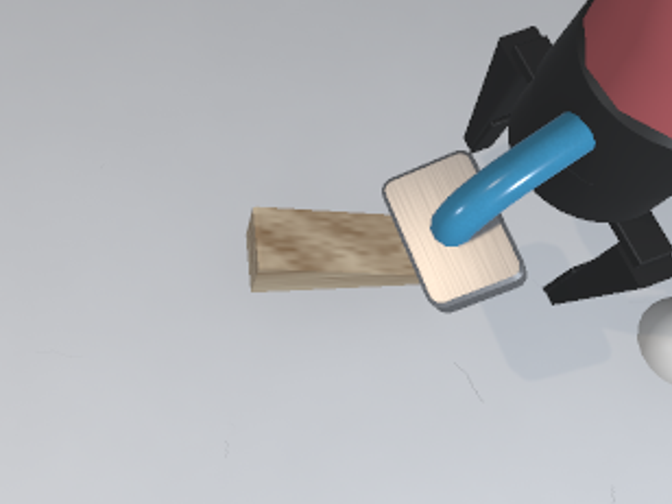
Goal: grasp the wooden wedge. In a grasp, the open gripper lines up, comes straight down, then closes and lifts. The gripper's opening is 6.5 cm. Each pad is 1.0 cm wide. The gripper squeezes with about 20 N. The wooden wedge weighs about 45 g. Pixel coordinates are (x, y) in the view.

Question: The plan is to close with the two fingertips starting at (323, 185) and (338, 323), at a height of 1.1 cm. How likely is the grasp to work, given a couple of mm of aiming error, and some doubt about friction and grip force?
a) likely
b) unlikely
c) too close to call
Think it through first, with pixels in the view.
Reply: Way in: clear.
The fingers overlap it by 2.1 cm from their tips.
Width at the pads: 2.7 cm
Once gripped, the pads press on it head-on.
Weight: about 45 g
Center of mass: (342, 250), 0.5 cm horizontally from the middle of where it's gripped
The pads can hold that.
Answer: a
